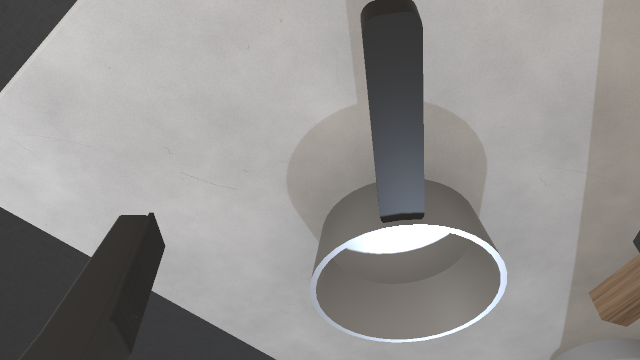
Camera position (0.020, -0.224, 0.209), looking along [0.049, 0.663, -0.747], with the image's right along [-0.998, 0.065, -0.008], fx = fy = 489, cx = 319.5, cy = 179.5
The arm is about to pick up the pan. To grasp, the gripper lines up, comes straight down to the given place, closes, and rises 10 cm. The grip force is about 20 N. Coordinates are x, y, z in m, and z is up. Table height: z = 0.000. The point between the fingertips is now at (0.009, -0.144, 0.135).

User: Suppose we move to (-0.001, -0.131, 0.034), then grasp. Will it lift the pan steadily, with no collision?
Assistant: No

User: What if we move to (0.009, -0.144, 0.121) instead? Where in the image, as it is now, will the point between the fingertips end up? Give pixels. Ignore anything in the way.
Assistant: (392, 185)

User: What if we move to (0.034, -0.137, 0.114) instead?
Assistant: (293, 190)

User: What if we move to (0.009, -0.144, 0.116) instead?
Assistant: (390, 171)
